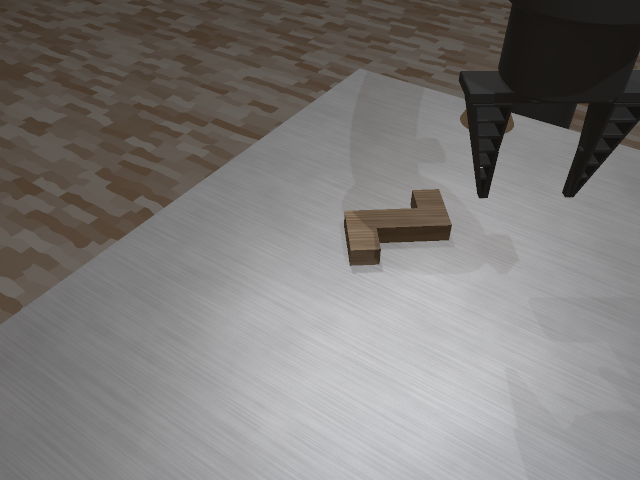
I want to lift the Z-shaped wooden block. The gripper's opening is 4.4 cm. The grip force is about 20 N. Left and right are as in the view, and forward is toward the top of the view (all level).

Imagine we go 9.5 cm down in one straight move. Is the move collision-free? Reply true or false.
false
